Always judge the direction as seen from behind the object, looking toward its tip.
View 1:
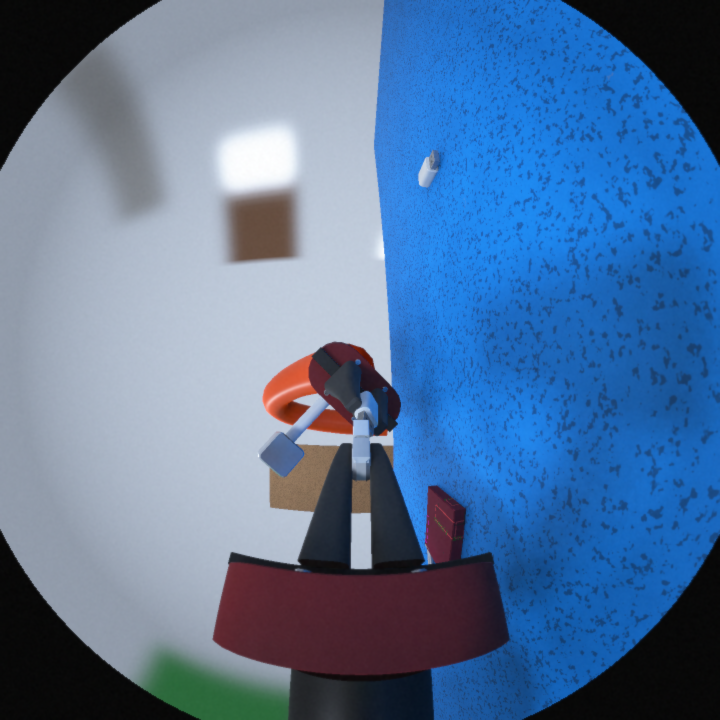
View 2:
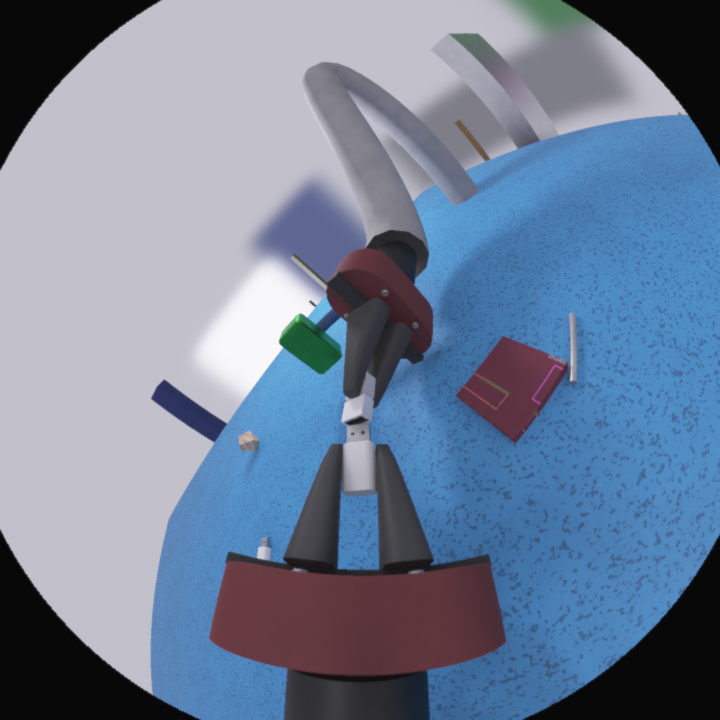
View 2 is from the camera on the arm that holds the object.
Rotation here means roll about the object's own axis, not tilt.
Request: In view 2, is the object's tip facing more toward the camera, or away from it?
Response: Away
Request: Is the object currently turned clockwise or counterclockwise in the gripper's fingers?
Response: Counterclockwise
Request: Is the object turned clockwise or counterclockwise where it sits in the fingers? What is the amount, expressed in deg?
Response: 14° counterclockwise
